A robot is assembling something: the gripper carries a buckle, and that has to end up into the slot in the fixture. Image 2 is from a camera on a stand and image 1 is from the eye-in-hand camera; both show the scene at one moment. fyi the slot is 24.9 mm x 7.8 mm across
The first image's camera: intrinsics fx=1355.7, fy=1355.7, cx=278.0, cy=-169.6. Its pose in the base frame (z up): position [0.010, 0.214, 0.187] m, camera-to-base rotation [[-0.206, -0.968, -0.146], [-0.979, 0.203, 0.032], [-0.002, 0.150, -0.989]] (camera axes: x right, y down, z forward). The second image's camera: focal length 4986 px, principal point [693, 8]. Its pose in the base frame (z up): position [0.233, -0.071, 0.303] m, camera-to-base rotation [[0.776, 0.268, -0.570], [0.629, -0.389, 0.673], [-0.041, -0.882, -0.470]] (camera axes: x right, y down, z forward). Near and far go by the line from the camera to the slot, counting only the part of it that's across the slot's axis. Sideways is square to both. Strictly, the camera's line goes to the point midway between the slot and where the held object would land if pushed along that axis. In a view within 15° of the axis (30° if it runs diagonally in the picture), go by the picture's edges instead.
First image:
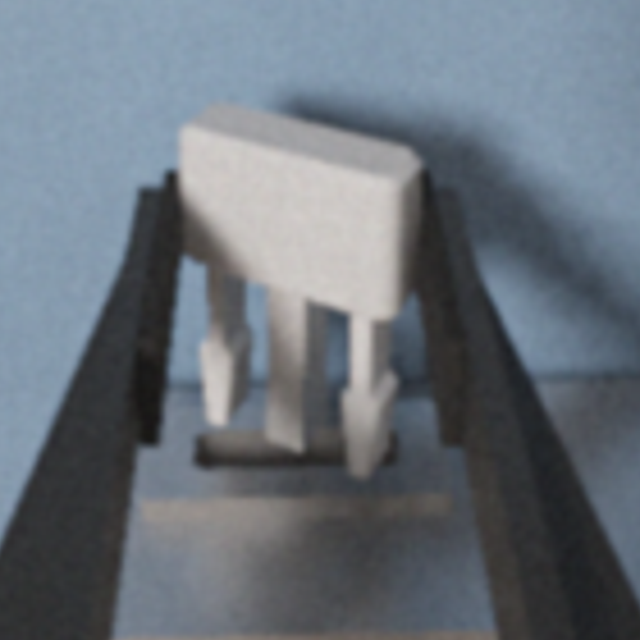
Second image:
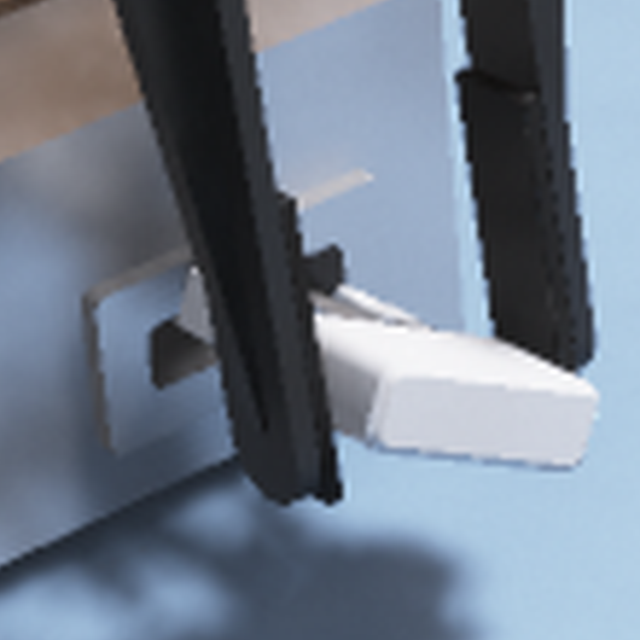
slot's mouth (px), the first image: [296, 447]
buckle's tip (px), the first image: [296, 432]
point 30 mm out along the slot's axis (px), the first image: [289, 213]
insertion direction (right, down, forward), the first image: [0.03, 0.99, 0.15]
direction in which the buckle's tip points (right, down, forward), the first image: [0.00, 0.96, 0.27]
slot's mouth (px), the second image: [248, 316]
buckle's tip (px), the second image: [266, 307]
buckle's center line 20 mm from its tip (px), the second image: [379, 364]
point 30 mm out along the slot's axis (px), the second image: [427, 430]
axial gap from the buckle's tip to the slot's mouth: 3.7 mm
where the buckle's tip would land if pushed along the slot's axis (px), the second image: [245, 294]
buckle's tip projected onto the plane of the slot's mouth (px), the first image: [297, 461]
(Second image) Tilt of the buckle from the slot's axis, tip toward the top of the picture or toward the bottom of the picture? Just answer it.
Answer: down
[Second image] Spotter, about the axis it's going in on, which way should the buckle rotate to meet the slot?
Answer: Counterclockwise
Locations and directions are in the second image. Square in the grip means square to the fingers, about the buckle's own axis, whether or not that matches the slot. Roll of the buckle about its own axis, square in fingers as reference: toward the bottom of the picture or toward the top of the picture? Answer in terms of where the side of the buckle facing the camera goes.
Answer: up
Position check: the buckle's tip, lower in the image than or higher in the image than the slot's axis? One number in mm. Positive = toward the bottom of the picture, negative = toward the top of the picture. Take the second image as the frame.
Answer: -1.7
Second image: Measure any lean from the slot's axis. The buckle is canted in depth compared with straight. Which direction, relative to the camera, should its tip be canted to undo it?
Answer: Toward the camera
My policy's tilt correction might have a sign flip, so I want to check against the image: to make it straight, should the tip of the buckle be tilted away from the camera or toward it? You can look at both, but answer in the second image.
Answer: The tip should be tilted toward the camera.
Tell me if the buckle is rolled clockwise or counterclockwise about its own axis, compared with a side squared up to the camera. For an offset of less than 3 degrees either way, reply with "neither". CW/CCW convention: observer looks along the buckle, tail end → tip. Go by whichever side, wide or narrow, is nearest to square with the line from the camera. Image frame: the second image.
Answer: counterclockwise
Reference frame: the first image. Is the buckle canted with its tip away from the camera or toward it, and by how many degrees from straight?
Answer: Tip away from the camera, 7°
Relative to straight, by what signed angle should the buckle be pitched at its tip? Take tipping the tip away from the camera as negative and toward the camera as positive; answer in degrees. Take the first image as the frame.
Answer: +7°
